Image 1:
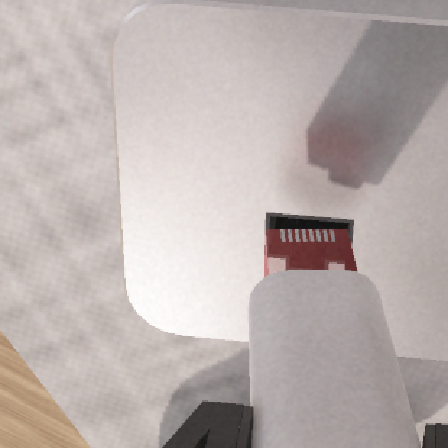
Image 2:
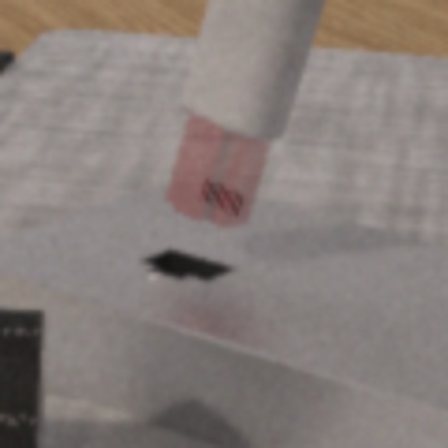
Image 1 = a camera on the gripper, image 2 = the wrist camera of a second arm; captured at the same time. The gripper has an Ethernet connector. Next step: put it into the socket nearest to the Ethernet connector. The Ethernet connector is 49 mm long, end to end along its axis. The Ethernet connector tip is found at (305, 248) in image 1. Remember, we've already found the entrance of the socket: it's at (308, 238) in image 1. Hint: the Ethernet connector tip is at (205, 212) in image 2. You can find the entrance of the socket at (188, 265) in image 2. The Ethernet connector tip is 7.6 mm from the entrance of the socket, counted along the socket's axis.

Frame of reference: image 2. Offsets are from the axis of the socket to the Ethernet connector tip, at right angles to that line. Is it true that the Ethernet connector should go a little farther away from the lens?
No
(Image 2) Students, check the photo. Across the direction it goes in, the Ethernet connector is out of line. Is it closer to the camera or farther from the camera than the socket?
Farther
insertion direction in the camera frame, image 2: [-0.04, 0.91, 0.41]
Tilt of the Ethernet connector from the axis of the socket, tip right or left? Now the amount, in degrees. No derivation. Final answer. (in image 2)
left, 12 deg
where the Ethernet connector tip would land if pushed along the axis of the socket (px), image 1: (310, 218)
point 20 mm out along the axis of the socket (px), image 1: (294, 327)
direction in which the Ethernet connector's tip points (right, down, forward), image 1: [-0.10, -0.35, 0.93]
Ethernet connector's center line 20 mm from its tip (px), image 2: (241, 90)
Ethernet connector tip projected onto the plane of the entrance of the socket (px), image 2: (203, 259)
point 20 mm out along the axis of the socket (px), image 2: (195, 140)
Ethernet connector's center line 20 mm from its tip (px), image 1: (317, 328)
